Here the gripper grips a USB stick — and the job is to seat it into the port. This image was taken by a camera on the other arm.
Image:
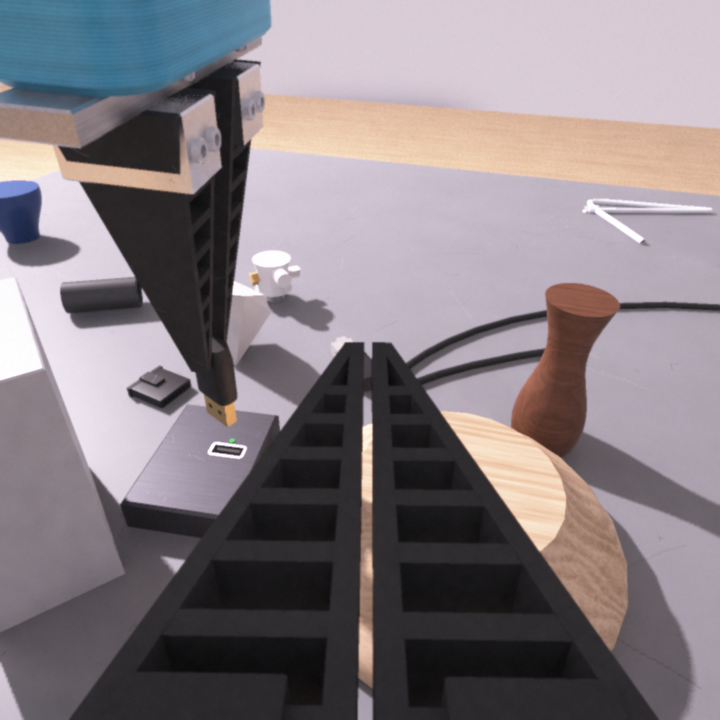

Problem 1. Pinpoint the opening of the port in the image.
[227, 450]

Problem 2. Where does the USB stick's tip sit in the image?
[221, 416]

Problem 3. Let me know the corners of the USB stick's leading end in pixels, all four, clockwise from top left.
[206, 412], [216, 405], [237, 421], [227, 427]

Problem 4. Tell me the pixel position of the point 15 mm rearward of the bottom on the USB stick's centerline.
[217, 387]

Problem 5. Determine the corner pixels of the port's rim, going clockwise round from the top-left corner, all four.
[215, 444], [244, 447], [240, 456], [210, 452]

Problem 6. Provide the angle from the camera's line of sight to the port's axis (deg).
46.7

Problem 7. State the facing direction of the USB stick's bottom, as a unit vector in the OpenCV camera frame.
[-0.05, 0.77, 0.64]

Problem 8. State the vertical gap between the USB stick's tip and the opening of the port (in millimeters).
22.9

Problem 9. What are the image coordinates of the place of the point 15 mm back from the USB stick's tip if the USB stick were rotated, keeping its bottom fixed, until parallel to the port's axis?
[216, 384]

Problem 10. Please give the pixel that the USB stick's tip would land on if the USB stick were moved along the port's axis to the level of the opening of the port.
[229, 460]

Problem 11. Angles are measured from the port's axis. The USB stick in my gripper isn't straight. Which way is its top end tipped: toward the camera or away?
Toward the camera.

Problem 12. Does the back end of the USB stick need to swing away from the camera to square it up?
Yes

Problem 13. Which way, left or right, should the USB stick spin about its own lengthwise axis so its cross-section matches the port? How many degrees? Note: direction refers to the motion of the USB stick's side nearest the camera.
29.9° right

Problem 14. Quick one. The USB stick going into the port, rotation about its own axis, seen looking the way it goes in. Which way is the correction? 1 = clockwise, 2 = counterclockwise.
2

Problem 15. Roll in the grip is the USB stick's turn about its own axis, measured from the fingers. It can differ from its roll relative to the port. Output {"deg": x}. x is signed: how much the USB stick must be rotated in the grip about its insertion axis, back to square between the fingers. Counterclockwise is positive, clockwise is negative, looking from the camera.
{"deg": 29.9}

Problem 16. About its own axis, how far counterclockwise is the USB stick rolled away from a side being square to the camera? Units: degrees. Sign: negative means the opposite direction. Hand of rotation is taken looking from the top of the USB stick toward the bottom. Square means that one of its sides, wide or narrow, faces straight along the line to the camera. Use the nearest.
33.3

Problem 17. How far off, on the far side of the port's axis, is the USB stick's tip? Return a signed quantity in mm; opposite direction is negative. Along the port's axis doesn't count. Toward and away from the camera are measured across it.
-6.0

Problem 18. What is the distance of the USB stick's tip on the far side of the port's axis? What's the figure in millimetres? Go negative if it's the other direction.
-6.0

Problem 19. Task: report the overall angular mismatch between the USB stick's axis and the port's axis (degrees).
5.0
